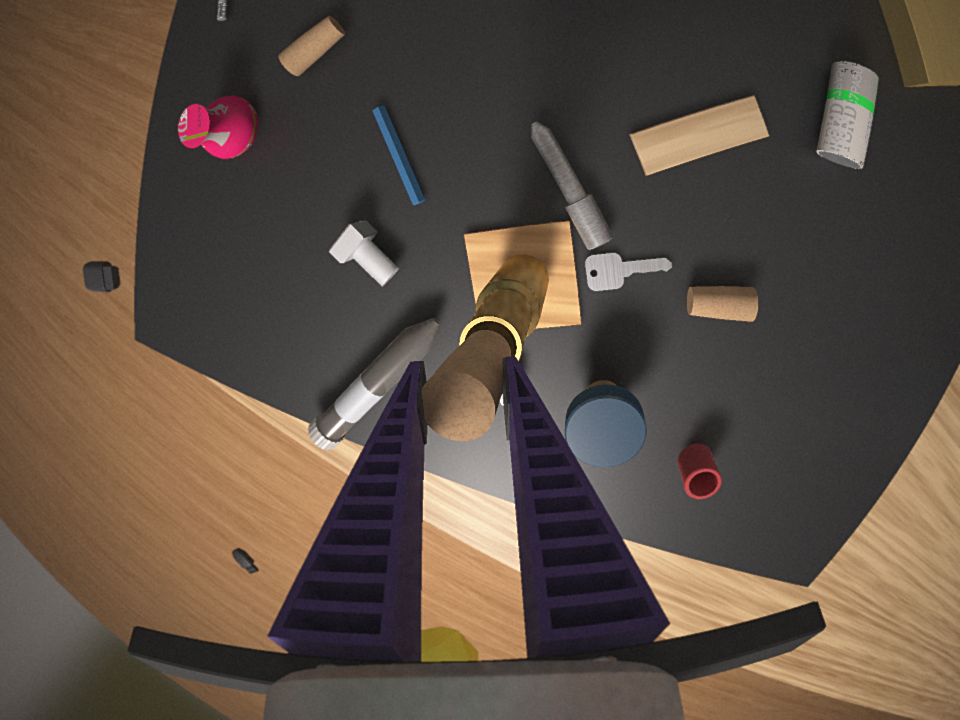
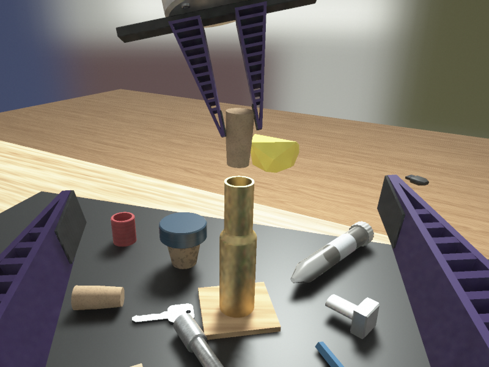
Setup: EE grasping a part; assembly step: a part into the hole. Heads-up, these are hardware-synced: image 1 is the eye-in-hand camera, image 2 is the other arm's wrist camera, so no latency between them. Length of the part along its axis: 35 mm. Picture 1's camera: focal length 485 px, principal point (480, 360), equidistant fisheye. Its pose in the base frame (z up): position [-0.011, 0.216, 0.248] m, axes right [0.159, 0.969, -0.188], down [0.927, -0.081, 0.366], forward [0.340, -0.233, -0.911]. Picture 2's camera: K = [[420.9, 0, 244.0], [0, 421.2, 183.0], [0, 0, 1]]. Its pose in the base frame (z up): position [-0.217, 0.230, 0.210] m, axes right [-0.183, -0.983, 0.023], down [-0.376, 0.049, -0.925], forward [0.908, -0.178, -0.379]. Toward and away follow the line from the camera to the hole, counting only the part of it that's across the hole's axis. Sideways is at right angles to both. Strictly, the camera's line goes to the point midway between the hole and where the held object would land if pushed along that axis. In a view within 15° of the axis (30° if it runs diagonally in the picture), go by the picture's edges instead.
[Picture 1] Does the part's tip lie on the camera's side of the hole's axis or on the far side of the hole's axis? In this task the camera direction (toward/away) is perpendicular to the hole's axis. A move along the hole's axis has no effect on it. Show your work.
Picture 1: tip at (486, 353), hole at (490, 346)
Picture 2: tip at (237, 164), hole at (239, 181)
Let g be the gap along the axis, d the offset away from picture 1's camera, and s the offset to the right in picture 1
s ≈ 0.0 mm
In picture 1 it looks 2.2 mm out along the axis: 0.38 g + 0.92 d = 2.2
In picture 2 it looks 11.0 mm out along the axis: 0.93 g + 0.34 d + 0.15 s = 11.0
Solving: g = 12.9 mm, d = -2.9 mm
So: Camera's side
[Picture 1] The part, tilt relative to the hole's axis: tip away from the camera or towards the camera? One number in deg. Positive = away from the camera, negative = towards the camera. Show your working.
If it were straight, the part would be seen about 23° from end-on
It's seen about 24° from end-on
Its back end leans 24 - 23 = 1° away from the camera, so its tip points towards the camera
So: -1
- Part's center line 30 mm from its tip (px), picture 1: (461, 398)
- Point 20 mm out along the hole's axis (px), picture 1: (478, 370)
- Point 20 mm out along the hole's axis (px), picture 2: (239, 152)
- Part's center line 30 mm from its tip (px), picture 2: (239, 118)
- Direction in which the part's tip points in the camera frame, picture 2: [-0.05, 0.93, 0.38]
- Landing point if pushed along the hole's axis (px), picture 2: (237, 182)
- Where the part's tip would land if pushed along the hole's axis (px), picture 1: (494, 338)
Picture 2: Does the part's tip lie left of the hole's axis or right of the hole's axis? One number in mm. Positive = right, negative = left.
-1.2
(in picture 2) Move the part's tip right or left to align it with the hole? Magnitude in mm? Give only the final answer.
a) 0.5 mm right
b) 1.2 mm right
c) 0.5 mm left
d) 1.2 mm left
b
